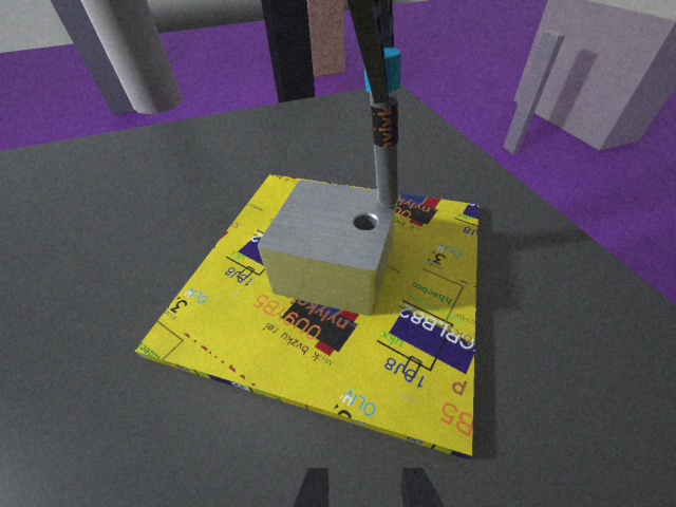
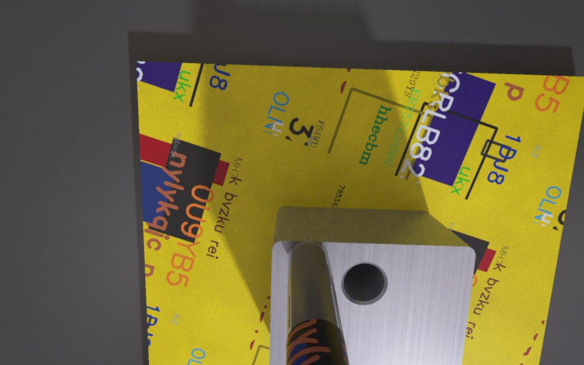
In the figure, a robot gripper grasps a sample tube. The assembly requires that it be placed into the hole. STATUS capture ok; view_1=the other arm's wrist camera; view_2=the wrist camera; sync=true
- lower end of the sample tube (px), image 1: (388, 201)
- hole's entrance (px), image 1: (365, 221)
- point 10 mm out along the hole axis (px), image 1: (366, 208)
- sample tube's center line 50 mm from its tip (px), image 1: (385, 121)
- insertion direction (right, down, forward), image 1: [0.04, 0.68, 0.73]
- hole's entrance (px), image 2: (364, 283)
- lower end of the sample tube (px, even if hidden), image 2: (308, 256)
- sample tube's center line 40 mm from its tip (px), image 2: (315, 345)
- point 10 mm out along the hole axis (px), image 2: (370, 298)
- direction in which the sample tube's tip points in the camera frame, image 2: [0.00, -0.30, 0.95]
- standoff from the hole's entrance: 2.1 mm
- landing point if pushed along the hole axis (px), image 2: (308, 254)
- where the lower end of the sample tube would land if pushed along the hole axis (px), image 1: (388, 203)
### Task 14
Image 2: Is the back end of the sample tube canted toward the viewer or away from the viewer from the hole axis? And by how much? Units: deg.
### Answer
away, 6.2 degrees
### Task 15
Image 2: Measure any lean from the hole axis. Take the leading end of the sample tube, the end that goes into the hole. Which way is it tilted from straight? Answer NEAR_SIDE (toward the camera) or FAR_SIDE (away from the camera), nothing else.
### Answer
NEAR_SIDE
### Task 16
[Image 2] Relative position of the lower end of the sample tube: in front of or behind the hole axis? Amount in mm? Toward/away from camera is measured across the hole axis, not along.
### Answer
in front, 14.9 mm
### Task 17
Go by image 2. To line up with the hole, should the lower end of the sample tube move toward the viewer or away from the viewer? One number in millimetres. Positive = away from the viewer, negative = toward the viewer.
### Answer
14.9
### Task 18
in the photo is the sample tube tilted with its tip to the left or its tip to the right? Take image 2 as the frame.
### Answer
right
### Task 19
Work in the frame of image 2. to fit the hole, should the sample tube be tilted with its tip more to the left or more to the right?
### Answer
left
